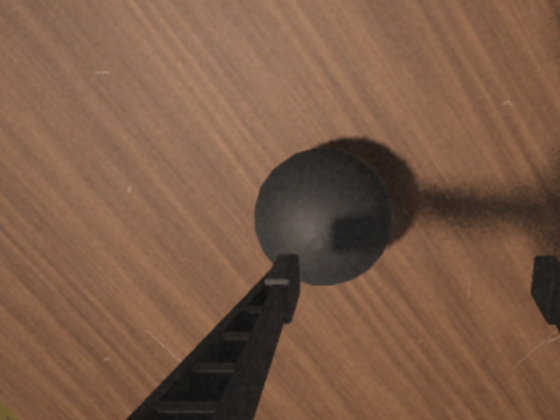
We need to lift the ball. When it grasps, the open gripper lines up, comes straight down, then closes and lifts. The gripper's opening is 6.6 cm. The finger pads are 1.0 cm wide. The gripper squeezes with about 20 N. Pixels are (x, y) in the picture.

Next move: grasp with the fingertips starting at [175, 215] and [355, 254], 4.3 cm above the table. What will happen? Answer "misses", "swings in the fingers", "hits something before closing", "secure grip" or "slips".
hits something before closing
